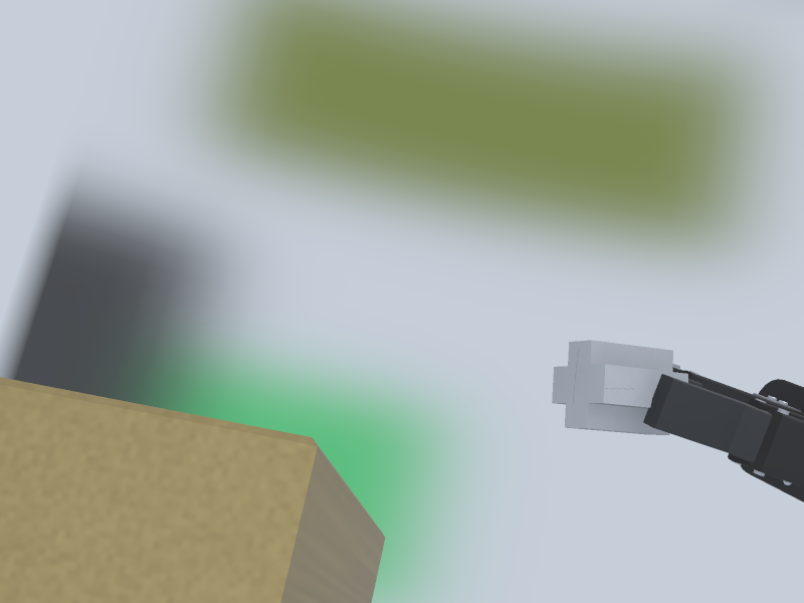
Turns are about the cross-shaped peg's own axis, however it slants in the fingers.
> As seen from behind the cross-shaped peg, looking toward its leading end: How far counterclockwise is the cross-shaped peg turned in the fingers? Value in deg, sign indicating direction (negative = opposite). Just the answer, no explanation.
-16.0

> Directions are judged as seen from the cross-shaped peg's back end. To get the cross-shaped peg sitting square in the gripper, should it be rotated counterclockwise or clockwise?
Counterclockwise
